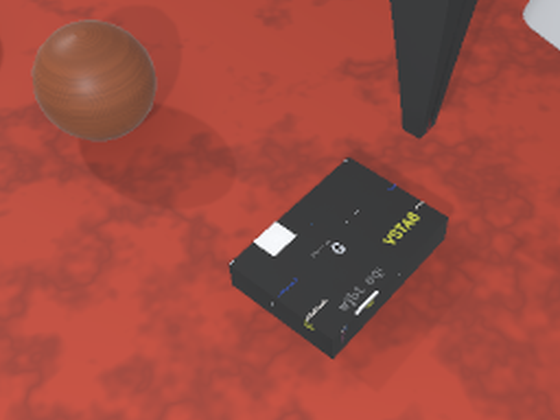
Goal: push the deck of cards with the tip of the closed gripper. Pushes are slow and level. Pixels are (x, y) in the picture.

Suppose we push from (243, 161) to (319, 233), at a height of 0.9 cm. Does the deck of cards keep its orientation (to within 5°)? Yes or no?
Yes
